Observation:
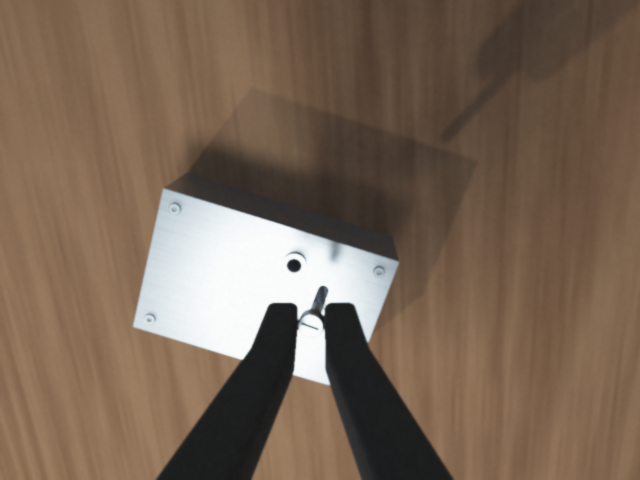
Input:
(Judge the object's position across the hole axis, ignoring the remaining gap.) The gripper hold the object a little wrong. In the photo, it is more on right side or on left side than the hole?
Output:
Right side
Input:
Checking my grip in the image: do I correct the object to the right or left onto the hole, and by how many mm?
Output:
Left, 11.1 mm
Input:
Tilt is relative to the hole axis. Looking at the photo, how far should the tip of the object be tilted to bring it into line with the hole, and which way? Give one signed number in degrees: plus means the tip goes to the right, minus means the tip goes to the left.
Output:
-6°
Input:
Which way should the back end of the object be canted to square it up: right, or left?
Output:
It should be canted right.
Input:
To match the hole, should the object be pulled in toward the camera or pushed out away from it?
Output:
Pulled in
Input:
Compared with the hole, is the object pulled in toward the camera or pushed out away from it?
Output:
Pushed out
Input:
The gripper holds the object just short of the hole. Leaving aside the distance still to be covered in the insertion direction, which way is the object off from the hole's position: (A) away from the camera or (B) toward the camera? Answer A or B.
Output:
A
